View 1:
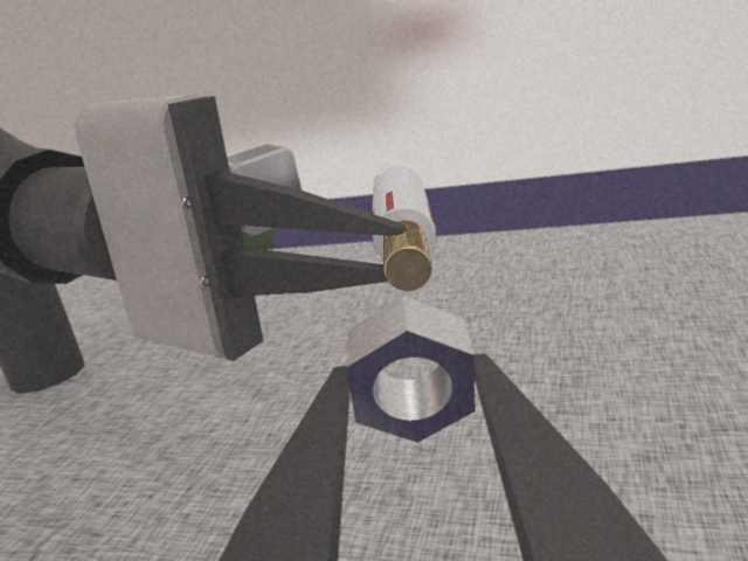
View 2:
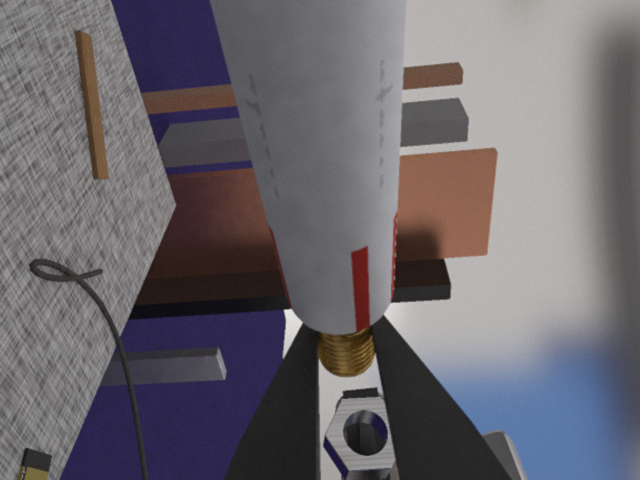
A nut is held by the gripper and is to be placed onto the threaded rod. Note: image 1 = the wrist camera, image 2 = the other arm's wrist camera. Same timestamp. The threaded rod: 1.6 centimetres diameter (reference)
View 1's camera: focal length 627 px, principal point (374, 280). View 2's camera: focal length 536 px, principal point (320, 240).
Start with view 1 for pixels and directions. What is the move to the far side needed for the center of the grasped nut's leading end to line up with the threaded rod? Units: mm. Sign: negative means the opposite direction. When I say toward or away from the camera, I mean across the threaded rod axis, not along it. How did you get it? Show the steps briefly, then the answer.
View 1: leading end at (408, 351), threaded rod at (408, 269)
View 2: leading end at (365, 432), threaded rod at (346, 351)
Let g be the gap along the axis, d the offset away from view 1's camera, and s the offset to the right in view 1
s ≈ -2.4 mm
In view 1 it looks 18.3 mm out along the axis: 0.35 g + 0.94 d + 0.02 s = 18.3
In view 2 it looks 29.0 mm out along the axis: 0.43 g - 0.01 d - 0.9 s = 29.0
Solving: g = 62.3 mm, d = -3.7 mm
So: 3.7
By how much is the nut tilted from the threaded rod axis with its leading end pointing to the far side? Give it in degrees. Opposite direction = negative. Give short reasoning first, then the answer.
Leading end at (408, 351)
10 mm back along its center line: (411, 378)
If it were straight, that would be at (410, 373)
The difference has a component of 5.5 px to the far side
At about 4.14 px/mm, that's 5.5 / 4.14 = 1.3 mm
Its back end leans asin(1.3 / 10) = 7° that way, so its leading end points to the near side
So: -7
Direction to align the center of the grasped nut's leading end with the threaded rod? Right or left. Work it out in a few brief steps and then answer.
Leading end at (408, 351), threaded rod at (408, 269)
Gap along the axis ≈ 61.9 mm
Pushed straight on, it lands at (399, 259)
Its miss has a component of 7.4 px left
Scale that way ≈ 3.14 px/mm
Offset = 7.4 / 3.14 = 2.4 mm
So: Right
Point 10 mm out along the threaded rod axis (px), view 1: (409, 281)
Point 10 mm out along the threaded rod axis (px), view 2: (348, 366)
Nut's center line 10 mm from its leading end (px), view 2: (362, 440)
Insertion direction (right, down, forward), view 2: [-0.09, -0.60, -0.79]
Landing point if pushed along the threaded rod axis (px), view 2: (361, 358)
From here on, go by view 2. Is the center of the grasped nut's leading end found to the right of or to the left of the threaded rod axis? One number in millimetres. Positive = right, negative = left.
3.8
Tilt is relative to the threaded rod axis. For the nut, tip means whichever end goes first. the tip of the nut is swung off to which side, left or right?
right
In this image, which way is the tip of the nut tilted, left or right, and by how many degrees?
Right, 8 degrees
